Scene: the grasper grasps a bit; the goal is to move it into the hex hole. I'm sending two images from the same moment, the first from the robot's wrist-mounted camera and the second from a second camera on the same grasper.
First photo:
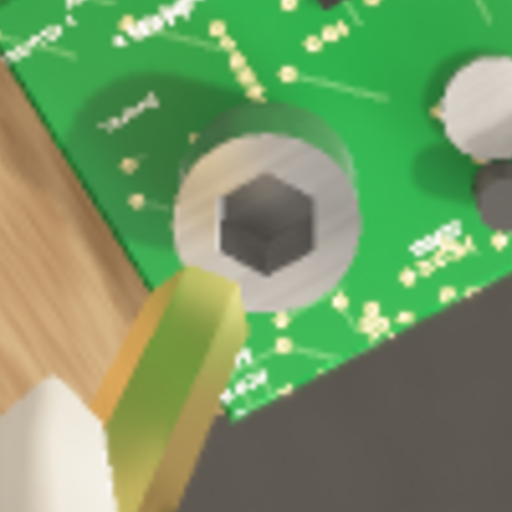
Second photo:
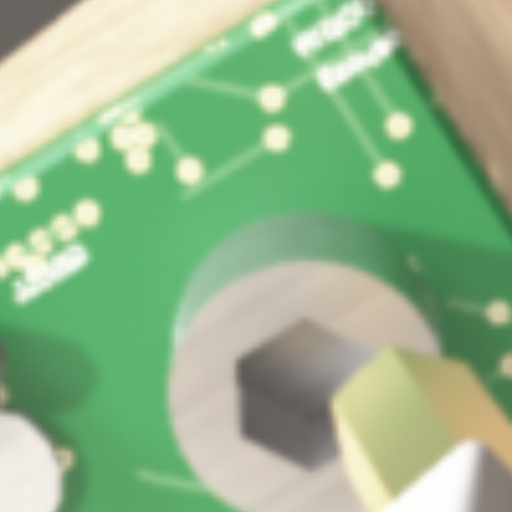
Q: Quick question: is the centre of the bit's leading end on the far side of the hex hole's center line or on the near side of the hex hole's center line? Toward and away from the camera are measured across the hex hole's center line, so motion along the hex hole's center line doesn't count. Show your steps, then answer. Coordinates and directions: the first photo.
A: The first photo: leading end at [199, 311], hex hole at [266, 224]
The second photo: leading end at [405, 416], hex hole at [308, 395]
Let g be the gap along the axis, d the offset away from the first photo's camera, and s the offset to the right in the first photo
s ≈ -4.0 mm
In the first photo it looks 5.6 mm out along the axis: 0.29 g + 0.96 d + 0.04 s = 5.6
In the second photo it looks 1.0 mm out along the axis: 0.29 g - 0.95 d - 0.04 s = 1.0
Solving: g = 11.3 mm, d = 2.6 mm
Final answer: Far side

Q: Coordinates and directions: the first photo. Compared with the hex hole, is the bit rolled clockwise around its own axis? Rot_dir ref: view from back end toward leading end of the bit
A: No

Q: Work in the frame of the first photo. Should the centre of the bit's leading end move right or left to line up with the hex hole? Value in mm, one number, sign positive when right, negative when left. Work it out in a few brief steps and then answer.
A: Leading end at [199, 311], hex hole at [266, 224]
Gap along the axis ≈ 11.3 mm
Pushed straight in, it lands at [205, 257]
Its miss has a component of 58.9 px left
Scale that way ≈ 14.69 px/mm
Offset = 58.9 / 14.69 = 4.0 mm
Final answer: 4.0

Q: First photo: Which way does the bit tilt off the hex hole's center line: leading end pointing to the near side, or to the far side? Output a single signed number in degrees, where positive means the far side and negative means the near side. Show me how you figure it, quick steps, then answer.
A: Leading end at [199, 311]
20 mm back along its center line: [140, 438]
If it were straight, that would be at [188, 426]
The difference has a component of 15.9 px to the far side
At about 16.59 px/mm, that's 15.9 / 16.59 = 1.0 mm
Its back end leans asin(1.0 / 20) = 3° that way, so its leading end points to the near side
Final answer: -3
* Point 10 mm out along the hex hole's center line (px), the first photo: [265, 269]
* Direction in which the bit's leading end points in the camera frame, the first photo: [0.21, -0.36, 0.91]
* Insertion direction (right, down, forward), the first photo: [0.07, -0.32, 0.94]
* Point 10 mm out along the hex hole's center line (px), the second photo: [309, 463]
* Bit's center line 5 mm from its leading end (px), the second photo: [425, 447]
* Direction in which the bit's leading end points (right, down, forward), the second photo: [-0.21, -0.23, 0.95]
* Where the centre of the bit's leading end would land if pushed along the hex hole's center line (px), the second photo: [397, 342]
